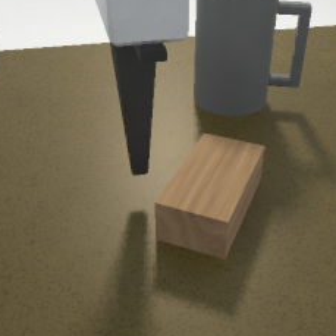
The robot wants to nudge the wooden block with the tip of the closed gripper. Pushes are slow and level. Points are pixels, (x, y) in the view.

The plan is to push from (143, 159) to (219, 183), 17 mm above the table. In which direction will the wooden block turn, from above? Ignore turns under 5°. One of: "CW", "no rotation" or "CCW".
CW
